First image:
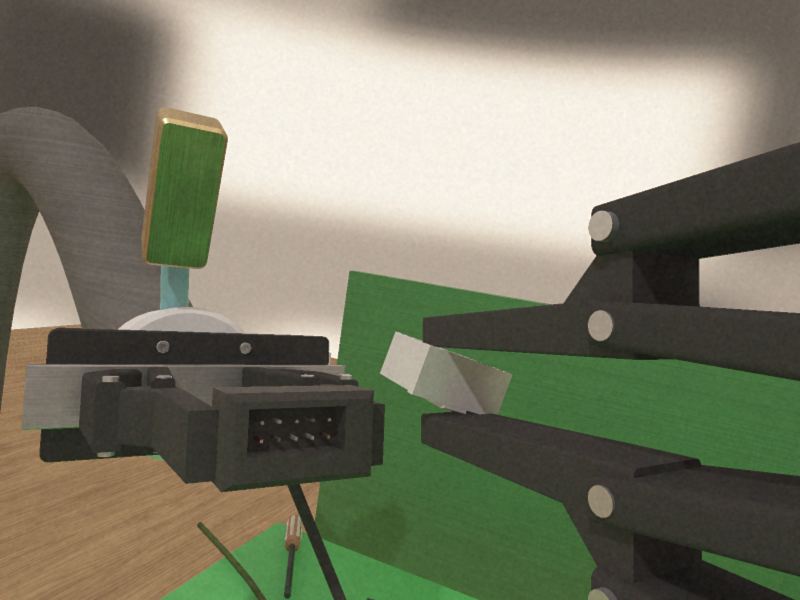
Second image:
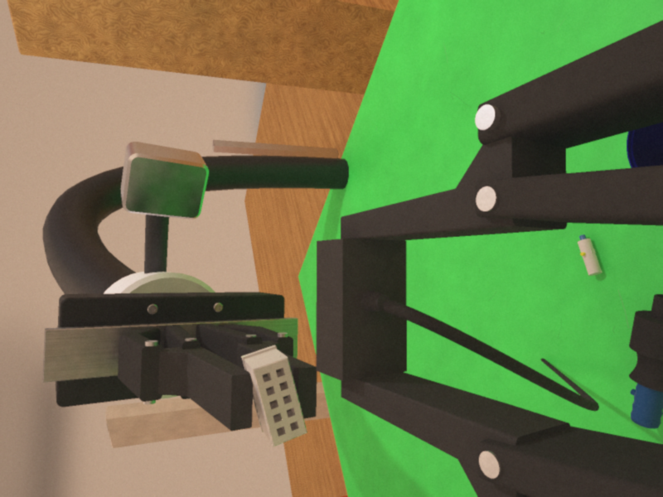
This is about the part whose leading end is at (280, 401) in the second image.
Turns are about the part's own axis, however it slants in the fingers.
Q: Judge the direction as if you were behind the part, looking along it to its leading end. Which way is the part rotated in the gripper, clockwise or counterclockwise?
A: clockwise

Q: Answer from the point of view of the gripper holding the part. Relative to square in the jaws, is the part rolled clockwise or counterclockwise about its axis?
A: clockwise
